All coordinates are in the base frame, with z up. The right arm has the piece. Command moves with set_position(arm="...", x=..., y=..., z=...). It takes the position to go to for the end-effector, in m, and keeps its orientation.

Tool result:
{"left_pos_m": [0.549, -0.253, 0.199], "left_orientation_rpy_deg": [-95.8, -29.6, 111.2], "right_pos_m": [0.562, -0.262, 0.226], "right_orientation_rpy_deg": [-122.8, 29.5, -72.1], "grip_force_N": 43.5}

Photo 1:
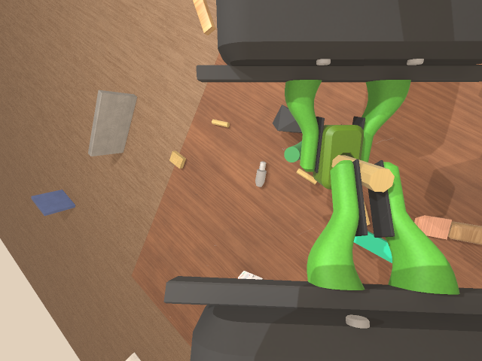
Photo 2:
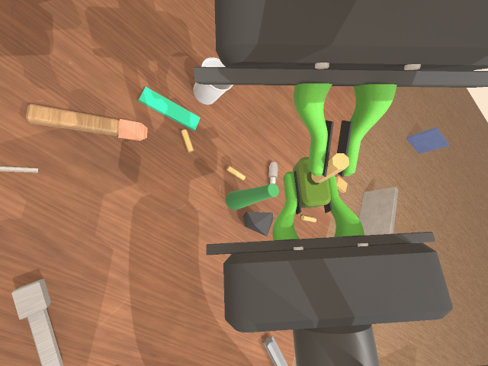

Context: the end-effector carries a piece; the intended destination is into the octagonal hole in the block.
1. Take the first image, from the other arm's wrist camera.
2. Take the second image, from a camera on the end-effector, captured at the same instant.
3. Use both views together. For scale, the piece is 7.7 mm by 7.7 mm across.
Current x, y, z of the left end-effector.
[0.549, -0.253, 0.199]

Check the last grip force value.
43.5 N
